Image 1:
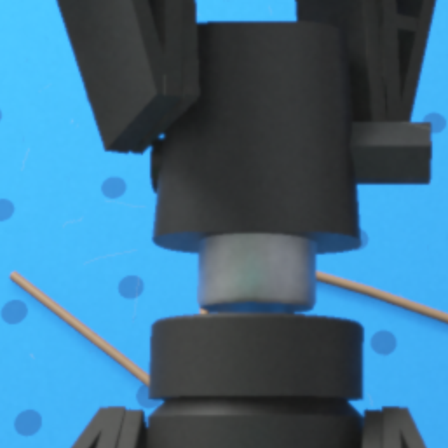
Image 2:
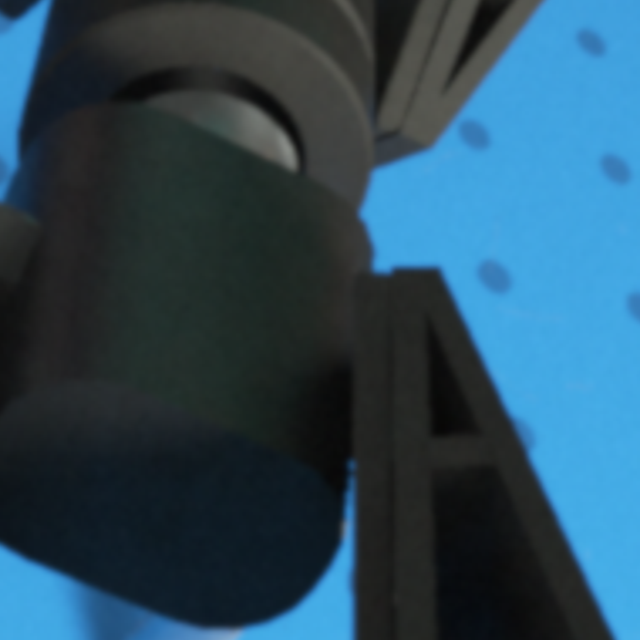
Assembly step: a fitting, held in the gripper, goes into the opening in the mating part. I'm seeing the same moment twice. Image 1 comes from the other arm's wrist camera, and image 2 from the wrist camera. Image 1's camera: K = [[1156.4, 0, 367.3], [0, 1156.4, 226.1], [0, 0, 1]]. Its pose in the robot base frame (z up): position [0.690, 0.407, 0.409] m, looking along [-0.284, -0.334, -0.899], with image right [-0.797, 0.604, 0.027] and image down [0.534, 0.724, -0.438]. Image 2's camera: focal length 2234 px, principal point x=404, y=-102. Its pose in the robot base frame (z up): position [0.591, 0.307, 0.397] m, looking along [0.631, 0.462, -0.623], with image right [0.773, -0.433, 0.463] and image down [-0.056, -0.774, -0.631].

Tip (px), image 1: x=256, y=308
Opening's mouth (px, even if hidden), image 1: x=258, y=323
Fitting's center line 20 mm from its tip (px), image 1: x=259, y=129
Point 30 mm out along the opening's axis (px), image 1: x=262, y=58
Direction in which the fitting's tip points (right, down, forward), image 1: [0.00, 0.98, -0.18]
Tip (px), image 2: x=197, y=172
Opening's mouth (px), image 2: x=195, y=160
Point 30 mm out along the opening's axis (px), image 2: x=154, y=486
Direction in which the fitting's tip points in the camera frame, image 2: [-0.01, -0.46, 0.89]
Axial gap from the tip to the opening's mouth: 1.6 mm
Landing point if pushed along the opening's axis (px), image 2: x=199, y=157
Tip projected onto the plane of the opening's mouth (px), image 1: x=256, y=323

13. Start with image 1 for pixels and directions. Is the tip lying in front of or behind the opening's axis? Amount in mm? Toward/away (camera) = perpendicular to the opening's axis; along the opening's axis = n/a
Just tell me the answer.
0.3 mm in front

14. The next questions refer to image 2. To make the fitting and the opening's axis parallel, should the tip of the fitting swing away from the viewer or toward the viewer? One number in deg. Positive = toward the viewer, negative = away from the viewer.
0
